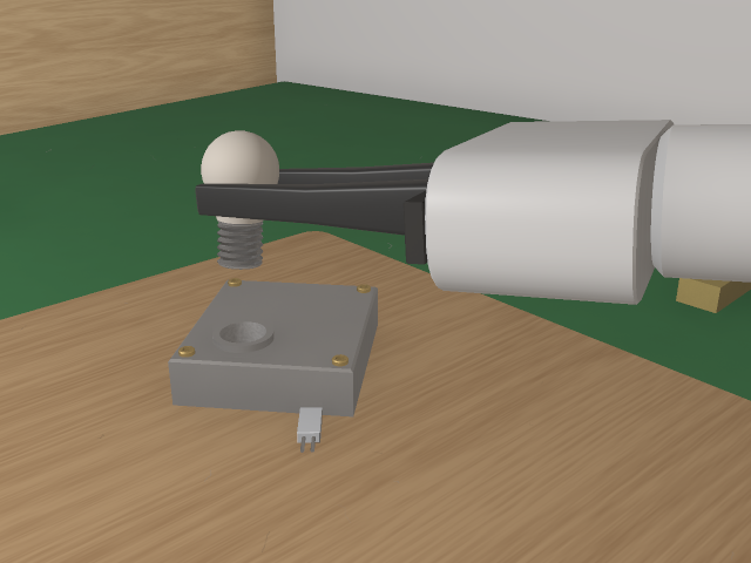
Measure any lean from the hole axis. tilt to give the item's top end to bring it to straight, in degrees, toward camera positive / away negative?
+5°
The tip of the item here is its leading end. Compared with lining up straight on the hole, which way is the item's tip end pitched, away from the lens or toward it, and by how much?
Toward the lens, 5°
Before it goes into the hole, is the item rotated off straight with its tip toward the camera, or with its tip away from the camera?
It's rotated with its tip toward the camera.
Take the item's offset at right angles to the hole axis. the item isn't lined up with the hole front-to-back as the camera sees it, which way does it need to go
back, away from the camera
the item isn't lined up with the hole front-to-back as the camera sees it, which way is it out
forward, toward the camera
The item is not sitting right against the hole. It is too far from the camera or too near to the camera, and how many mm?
Too near to the camera, by 2.9 mm.
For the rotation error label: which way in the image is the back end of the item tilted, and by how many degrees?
Right, 4°
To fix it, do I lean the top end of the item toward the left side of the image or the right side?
Left side
